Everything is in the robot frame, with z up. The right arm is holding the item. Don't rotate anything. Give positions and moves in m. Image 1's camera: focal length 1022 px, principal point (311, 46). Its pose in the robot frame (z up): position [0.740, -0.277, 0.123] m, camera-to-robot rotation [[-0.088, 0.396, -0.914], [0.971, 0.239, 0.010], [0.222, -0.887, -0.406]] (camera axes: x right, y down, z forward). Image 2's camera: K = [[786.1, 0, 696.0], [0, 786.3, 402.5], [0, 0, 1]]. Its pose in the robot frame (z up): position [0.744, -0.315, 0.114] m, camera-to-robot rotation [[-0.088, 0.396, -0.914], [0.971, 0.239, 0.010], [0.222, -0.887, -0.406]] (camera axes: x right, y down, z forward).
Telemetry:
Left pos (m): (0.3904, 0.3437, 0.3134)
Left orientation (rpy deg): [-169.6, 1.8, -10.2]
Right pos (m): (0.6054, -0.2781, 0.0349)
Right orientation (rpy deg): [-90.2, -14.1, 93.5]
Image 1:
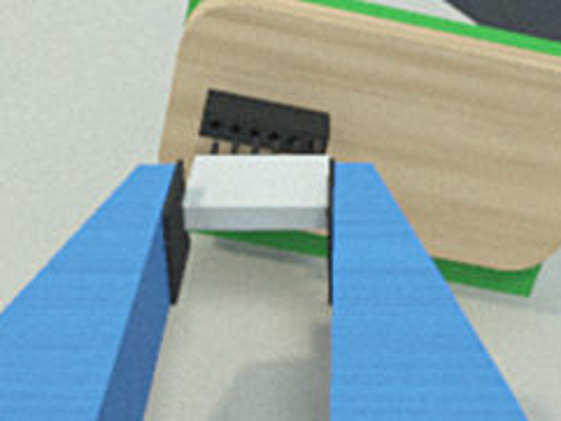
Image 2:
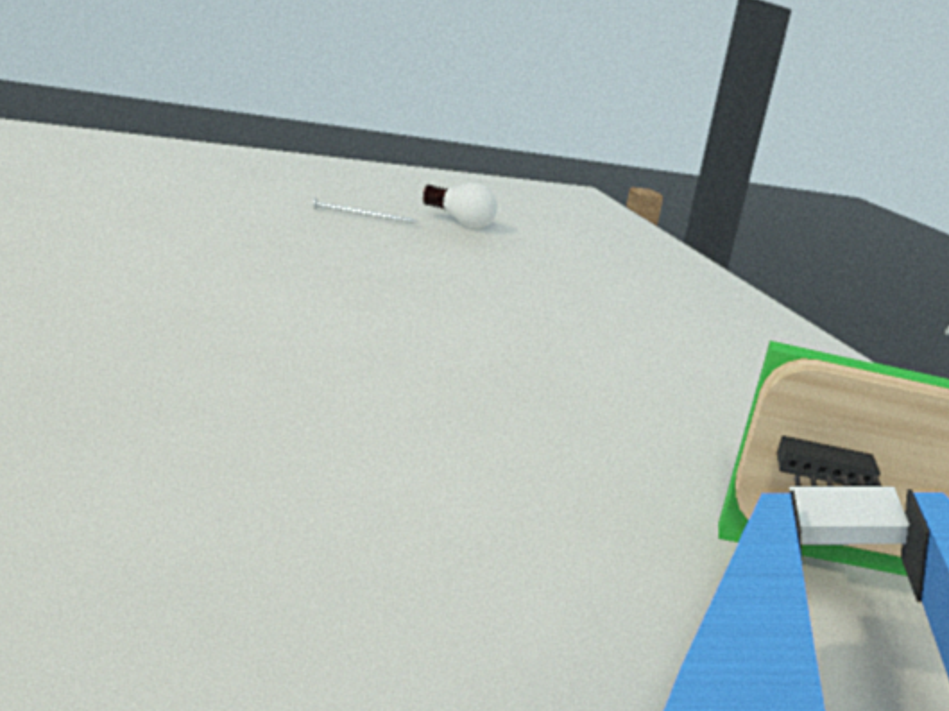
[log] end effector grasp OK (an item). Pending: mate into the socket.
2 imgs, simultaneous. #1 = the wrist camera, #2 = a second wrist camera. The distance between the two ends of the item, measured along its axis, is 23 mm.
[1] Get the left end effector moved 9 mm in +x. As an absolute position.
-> (0.3994, 0.3437, 0.3134)
